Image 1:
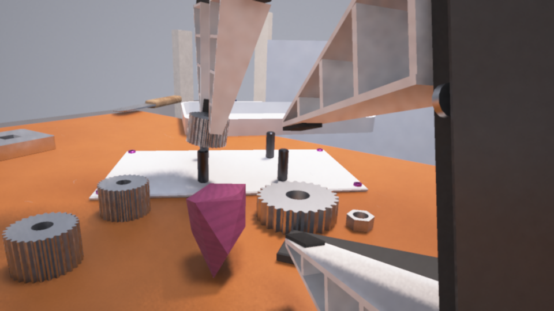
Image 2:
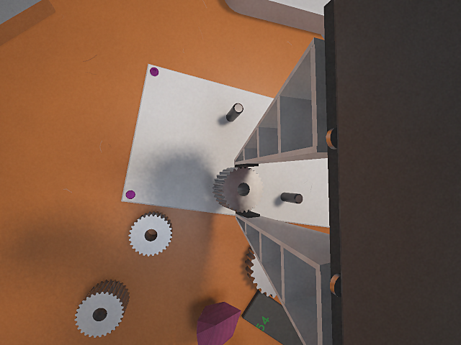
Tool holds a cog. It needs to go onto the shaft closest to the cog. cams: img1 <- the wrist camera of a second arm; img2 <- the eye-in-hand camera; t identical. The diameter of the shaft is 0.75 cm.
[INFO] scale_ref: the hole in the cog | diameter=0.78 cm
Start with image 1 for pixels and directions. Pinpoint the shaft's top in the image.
(202,150)
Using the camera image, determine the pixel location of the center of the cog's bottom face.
(206,142)
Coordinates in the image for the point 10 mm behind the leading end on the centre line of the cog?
(208,127)
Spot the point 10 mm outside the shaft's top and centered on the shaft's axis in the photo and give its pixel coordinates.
(202,135)
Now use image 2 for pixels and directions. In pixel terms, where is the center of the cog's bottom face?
(231,187)
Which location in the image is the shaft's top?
(226,187)
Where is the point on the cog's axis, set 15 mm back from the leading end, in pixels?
(241,189)
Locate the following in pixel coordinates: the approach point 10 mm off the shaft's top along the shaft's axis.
(229,187)
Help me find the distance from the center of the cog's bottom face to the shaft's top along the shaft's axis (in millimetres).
5.2 mm
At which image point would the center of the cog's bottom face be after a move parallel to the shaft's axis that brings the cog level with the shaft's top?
(229,187)
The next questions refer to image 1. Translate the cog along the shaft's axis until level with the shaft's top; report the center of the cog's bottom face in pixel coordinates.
(206,149)
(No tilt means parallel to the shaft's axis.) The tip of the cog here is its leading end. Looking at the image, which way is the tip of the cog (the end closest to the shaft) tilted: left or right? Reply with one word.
left
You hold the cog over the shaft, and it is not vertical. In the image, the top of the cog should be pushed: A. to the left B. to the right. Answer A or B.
A
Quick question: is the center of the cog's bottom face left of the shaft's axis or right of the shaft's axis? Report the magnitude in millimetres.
right, 2.4 mm
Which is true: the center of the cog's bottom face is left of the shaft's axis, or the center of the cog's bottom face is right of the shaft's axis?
right
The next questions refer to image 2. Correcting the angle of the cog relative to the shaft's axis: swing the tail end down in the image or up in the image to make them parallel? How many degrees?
up, 2 deg
